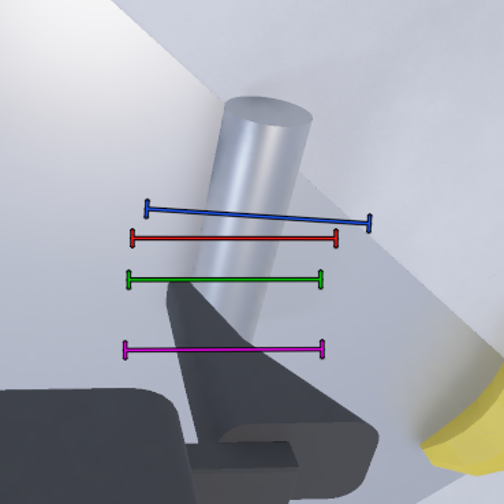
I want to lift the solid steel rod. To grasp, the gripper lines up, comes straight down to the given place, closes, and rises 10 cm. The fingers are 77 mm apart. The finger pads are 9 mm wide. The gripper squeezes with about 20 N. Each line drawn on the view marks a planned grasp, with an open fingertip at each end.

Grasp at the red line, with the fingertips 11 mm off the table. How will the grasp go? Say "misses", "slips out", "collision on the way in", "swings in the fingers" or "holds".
holds
